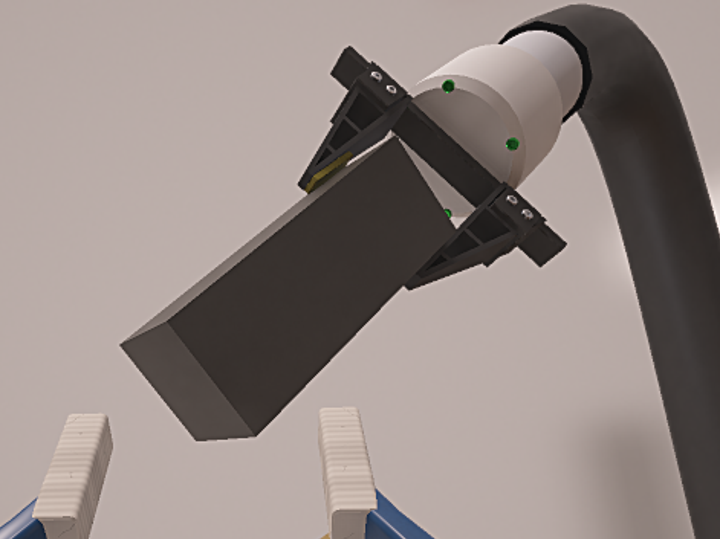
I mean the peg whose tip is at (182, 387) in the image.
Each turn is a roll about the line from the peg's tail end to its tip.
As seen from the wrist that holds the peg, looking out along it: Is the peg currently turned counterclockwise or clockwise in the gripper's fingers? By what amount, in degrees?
counterclockwise, 18°
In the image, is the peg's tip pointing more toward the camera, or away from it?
toward
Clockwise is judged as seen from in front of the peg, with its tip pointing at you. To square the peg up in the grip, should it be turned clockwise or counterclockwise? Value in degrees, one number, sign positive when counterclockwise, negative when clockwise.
+18
